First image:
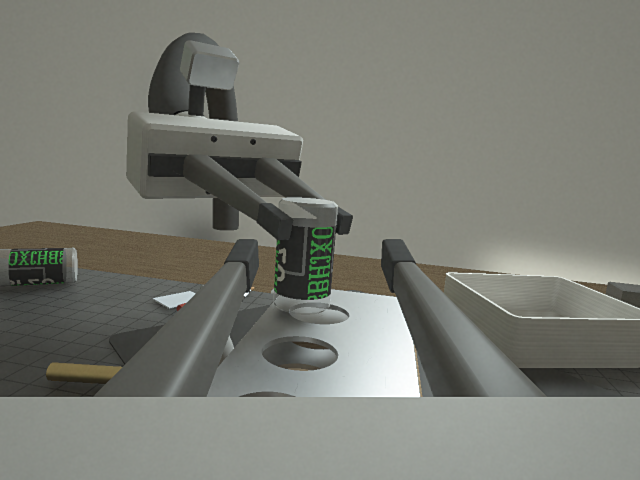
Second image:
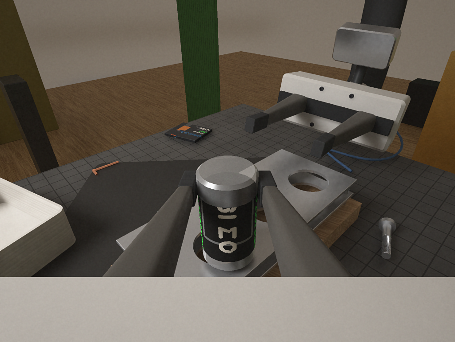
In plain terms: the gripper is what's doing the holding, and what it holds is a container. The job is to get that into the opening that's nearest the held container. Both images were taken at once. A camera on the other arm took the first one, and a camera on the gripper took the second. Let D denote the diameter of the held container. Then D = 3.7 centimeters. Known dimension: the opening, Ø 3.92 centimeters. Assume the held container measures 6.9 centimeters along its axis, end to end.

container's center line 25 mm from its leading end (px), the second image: (228, 225)
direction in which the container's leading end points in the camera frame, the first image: [-0.07, 0.98, 0.19]
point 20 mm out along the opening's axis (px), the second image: (218, 223)
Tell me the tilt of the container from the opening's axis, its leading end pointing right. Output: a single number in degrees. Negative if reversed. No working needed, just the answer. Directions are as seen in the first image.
0
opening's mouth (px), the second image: (219, 243)
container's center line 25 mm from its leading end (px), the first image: (303, 268)
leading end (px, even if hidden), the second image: (228, 251)
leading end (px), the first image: (301, 305)
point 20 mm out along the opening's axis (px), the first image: (321, 282)
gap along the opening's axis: 2.6 mm
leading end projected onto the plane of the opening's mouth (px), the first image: (301, 309)
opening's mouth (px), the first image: (319, 312)
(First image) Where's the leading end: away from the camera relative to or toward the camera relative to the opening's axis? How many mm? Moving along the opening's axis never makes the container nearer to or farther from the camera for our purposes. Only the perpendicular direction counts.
3.6 mm away
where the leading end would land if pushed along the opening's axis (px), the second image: (229, 253)
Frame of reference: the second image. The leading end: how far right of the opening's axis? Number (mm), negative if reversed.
6.9
